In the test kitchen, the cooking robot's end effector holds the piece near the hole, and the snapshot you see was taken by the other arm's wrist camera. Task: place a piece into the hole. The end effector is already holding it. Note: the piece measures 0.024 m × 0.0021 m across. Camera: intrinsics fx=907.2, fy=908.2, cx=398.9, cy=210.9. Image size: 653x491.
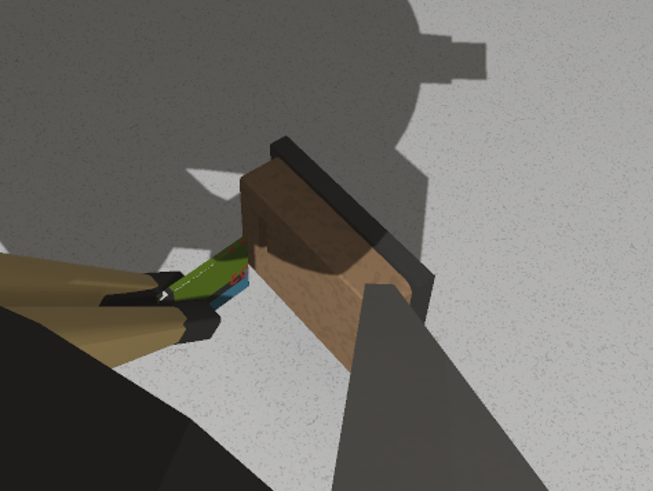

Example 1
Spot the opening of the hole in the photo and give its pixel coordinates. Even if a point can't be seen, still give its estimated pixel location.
(263, 243)
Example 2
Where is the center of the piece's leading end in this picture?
(246, 261)
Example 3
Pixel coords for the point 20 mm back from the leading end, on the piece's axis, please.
(194, 298)
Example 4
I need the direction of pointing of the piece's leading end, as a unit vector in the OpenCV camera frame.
[0.69, -0.52, 0.51]
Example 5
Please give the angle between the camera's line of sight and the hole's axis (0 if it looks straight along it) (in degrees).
70°
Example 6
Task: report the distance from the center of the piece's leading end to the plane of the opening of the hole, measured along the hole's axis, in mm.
9 mm
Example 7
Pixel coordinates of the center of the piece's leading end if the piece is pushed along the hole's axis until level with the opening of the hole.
(268, 248)
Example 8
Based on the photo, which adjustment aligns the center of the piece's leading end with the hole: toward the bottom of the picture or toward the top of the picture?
Up
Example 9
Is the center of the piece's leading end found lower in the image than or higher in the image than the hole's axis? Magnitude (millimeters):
Lower, 2 mm
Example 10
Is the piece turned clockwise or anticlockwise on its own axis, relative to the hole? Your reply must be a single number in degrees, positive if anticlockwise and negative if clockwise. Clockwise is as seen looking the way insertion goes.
0
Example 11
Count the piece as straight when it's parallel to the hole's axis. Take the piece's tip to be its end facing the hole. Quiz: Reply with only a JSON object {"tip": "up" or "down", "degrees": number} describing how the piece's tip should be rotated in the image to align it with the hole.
{"tip": "down", "degrees": 3}
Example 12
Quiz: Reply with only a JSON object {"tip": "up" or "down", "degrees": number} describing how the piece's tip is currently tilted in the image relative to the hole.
{"tip": "up", "degrees": 3}
